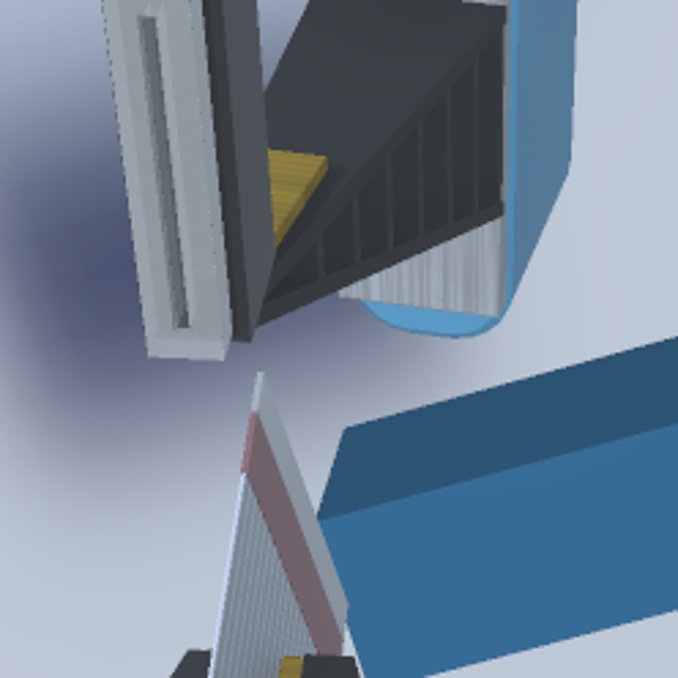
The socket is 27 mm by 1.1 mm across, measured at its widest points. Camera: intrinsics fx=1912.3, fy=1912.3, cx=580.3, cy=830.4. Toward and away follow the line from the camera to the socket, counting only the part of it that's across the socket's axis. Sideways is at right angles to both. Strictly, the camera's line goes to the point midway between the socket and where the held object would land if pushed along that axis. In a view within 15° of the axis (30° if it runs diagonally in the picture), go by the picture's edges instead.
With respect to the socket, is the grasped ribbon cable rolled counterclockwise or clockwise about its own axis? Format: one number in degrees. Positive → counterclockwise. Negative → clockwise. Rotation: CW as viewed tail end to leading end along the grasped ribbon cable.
10
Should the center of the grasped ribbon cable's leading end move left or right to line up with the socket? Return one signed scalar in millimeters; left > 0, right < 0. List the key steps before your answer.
Leading end at (306, 496), socket at (166, 183)
Gap along the axis ≈ 26.2 mm
Pushed straight in, it lands at (341, 328)
Its miss has a component of 208.0 px right
Scale that way ≈ 12.01 px/mm
Offset = 208.0 / 12.01 = 17.3 mm
=> 17.3
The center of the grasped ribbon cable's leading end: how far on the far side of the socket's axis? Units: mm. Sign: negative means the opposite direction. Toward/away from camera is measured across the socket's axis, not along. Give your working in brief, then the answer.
Leading end at (306, 496), socket at (166, 183)
Gap along the axis ≈ 26.2 mm
Pushed straight in, it lands at (341, 328)
Its miss has a component of 79.5 px away from the camera
Scale that way ≈ 10.49 px/mm
Offset = 79.5 / 10.49 = 7.6 mm
=> 7.6
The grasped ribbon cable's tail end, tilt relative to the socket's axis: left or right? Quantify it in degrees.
4° right
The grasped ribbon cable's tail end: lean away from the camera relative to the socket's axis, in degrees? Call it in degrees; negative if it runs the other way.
13
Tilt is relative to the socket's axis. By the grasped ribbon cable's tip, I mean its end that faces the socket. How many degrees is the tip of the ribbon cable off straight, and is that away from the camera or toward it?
13°, toward the camera
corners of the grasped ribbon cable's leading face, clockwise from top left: (259, 378), (266, 377), (346, 599), (340, 600)
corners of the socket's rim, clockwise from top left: (141, 20), (154, 21), (189, 329), (176, 328)
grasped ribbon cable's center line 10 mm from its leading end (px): (292, 595)
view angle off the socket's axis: 28°
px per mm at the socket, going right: 12.5
